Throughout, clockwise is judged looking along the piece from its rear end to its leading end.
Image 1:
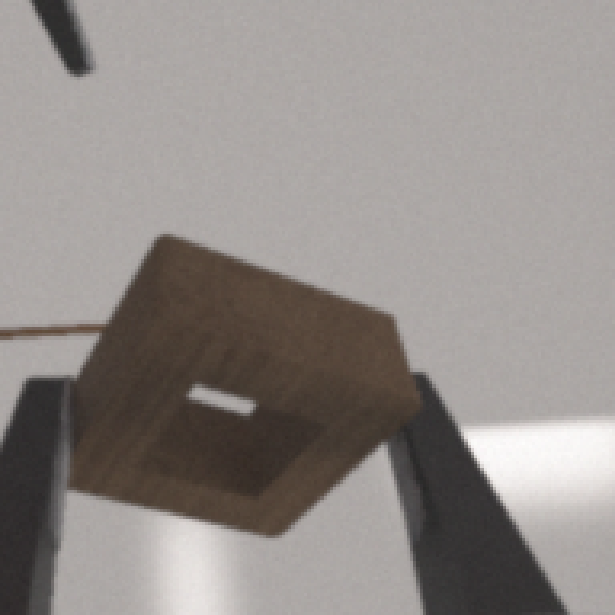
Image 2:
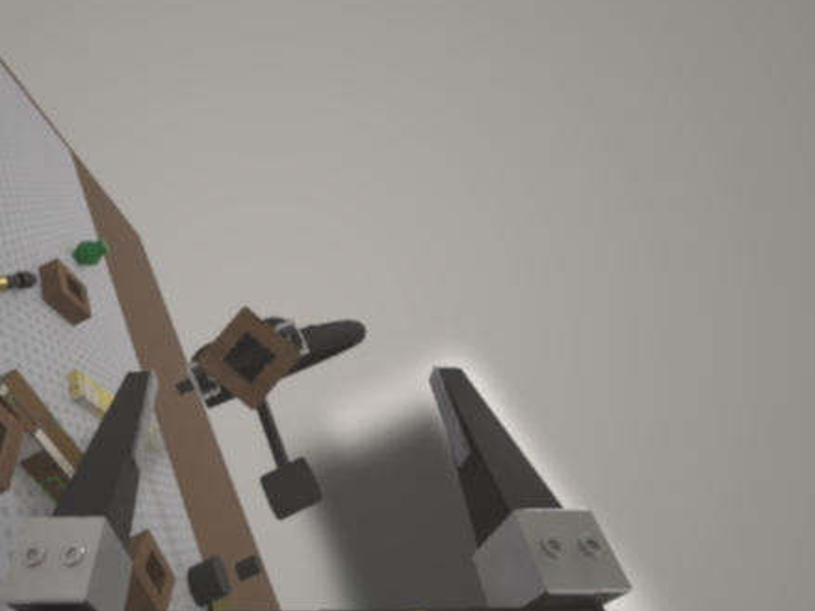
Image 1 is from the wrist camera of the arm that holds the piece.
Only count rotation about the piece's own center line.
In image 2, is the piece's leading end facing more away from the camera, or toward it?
Toward
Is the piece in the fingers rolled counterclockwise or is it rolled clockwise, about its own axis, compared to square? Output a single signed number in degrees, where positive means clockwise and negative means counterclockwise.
25
